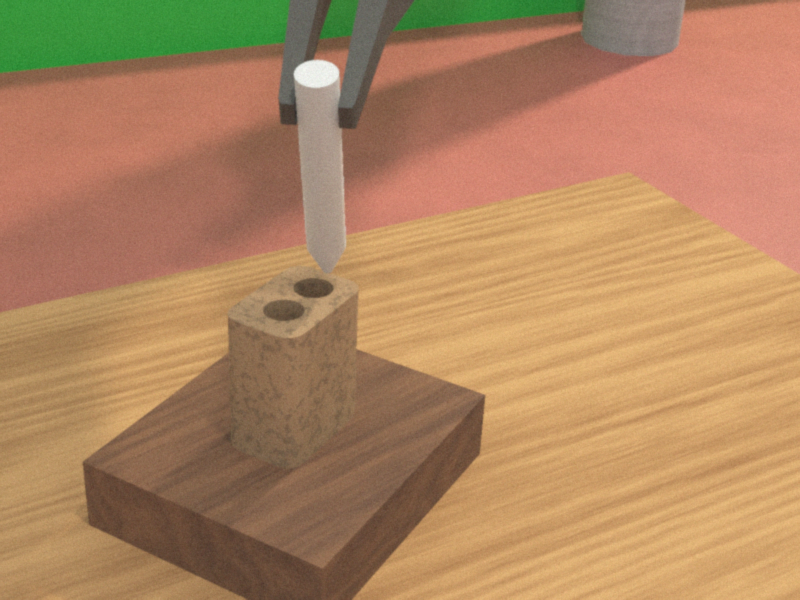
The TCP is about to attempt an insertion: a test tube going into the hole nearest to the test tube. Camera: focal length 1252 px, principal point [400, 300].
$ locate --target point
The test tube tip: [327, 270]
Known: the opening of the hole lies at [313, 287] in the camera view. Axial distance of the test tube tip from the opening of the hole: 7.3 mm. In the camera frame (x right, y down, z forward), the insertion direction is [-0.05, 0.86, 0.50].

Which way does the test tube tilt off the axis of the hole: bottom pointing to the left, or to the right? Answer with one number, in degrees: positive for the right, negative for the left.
3

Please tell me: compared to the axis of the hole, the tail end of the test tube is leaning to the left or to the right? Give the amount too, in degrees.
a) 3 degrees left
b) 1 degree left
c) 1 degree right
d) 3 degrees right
a

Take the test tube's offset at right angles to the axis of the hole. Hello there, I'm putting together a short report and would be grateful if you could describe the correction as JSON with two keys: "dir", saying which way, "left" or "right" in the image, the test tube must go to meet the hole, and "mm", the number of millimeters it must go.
{"dir": "left", "mm": 5}

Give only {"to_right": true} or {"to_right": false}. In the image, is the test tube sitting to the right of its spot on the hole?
{"to_right": true}

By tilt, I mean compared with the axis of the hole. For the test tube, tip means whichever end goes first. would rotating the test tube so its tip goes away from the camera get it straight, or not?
no

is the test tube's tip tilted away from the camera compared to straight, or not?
yes

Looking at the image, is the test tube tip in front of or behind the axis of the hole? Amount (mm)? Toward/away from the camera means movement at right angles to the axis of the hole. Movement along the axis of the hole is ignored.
behind, 1 mm
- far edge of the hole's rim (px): [313, 278]
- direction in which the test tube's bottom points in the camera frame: [0.00, 0.68, 0.73]
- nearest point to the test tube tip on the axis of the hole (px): [313, 271]
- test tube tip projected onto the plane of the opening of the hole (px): [327, 286]
